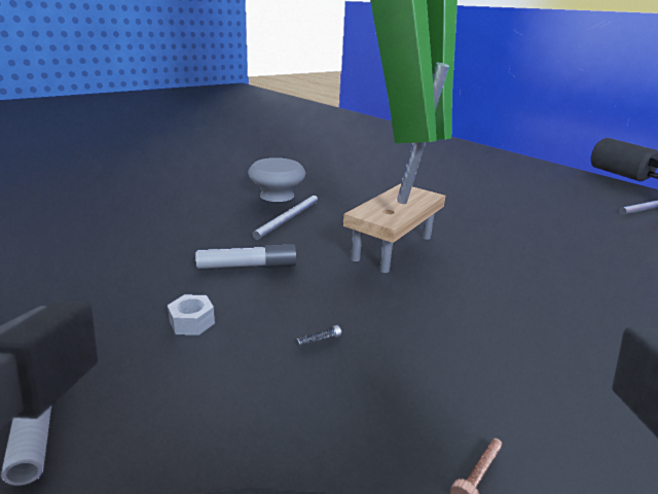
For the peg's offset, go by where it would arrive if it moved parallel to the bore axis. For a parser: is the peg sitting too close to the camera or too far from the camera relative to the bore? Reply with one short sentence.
It is too close to the camera.
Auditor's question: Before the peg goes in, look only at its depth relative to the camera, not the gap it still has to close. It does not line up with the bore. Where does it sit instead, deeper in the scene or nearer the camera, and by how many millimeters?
Nearer the camera, 5 mm
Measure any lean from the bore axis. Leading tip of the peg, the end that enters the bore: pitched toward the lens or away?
Away
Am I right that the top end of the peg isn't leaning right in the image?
No
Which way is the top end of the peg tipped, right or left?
It's tipped right.
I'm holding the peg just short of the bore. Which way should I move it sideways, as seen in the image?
Left.
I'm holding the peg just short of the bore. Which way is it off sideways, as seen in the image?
Right.
